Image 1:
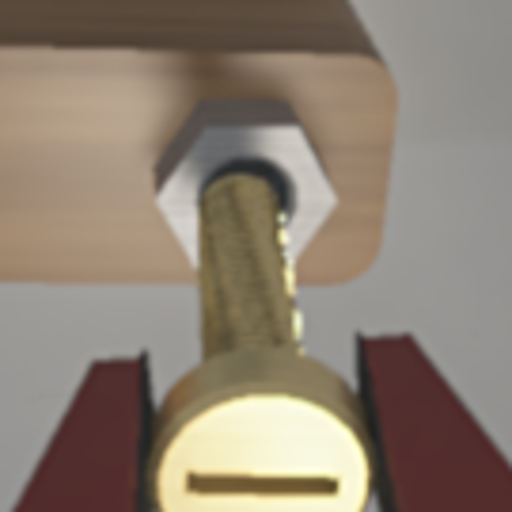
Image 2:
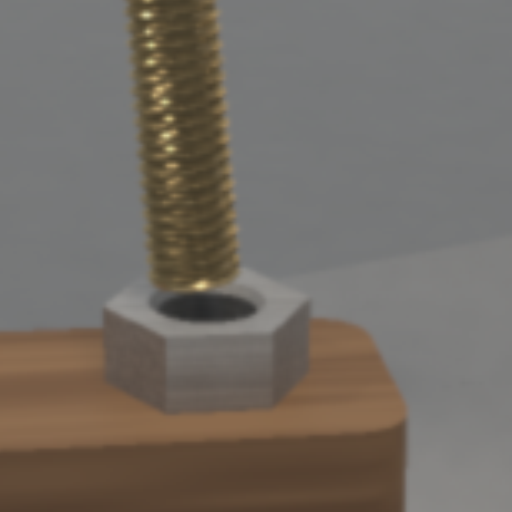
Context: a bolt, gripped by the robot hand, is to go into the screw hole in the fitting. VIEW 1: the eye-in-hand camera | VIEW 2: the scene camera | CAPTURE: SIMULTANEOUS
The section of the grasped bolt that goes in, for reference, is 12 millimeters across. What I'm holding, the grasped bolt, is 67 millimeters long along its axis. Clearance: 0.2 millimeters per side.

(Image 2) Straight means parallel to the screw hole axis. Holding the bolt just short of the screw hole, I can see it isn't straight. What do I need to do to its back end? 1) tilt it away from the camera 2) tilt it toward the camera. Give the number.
2

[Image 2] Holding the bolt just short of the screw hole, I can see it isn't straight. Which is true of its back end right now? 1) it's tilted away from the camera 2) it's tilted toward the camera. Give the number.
1

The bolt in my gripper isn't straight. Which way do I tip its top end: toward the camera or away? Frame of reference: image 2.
Toward the camera.

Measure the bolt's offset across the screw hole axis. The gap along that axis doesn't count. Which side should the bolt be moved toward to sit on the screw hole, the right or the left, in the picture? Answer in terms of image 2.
right

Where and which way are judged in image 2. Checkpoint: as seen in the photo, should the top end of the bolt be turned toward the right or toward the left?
right

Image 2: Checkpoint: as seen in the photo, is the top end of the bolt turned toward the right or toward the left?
left
